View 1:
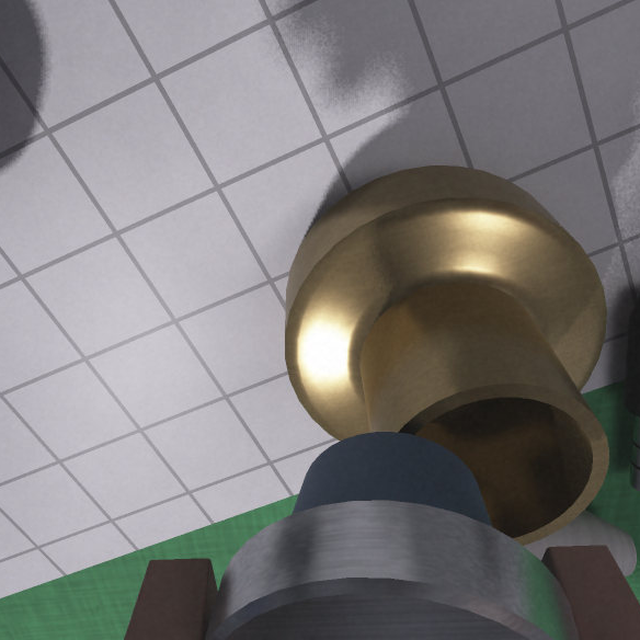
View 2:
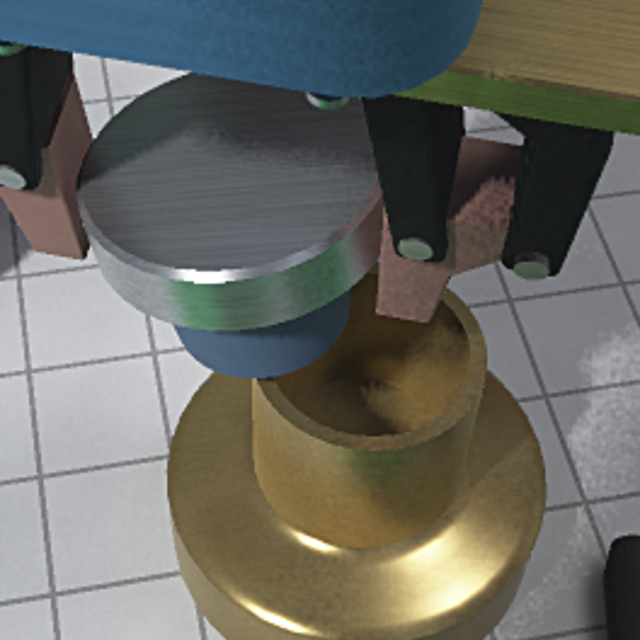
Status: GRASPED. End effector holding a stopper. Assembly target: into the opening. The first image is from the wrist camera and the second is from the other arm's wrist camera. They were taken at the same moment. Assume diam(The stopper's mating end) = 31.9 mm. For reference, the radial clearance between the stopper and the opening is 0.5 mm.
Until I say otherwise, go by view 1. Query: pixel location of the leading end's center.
(390, 500)
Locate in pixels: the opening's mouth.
(492, 475)
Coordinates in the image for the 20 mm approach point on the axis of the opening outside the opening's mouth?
(535, 588)
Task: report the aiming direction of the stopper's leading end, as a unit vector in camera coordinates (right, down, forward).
[0.12, -0.42, 0.90]
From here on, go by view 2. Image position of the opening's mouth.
(369, 351)
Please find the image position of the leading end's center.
(262, 310)
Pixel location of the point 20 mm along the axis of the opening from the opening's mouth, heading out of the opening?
(378, 269)
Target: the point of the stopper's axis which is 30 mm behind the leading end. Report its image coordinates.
(232, 167)
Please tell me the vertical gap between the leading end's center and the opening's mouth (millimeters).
5 mm
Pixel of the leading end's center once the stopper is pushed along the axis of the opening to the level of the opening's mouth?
(262, 329)
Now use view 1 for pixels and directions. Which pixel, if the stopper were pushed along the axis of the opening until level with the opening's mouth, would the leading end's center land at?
(385, 476)
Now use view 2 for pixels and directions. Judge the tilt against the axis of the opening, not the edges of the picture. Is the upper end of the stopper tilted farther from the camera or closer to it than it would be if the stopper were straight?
farther
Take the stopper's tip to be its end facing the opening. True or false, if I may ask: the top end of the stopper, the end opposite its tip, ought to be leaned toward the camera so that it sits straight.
True
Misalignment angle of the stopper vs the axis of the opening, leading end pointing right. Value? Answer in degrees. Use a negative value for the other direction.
+8
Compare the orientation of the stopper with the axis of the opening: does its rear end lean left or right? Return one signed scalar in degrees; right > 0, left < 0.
-8
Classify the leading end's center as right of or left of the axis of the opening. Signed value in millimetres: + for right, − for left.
-17
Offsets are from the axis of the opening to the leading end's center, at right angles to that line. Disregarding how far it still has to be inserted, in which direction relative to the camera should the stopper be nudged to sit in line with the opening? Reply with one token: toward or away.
toward
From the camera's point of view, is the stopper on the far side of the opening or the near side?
The far side
